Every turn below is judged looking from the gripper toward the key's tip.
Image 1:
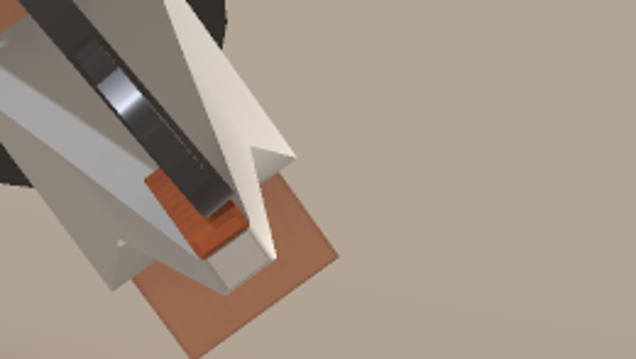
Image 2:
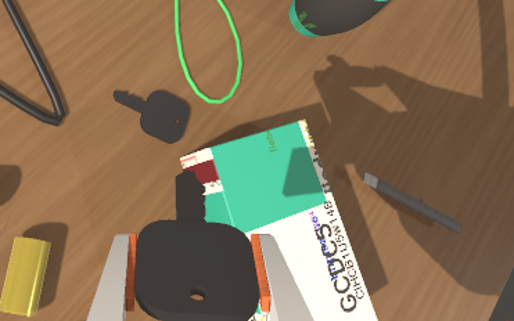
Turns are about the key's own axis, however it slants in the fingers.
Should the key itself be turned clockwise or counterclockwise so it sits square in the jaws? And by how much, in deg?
Counterclockwise, 4.2°
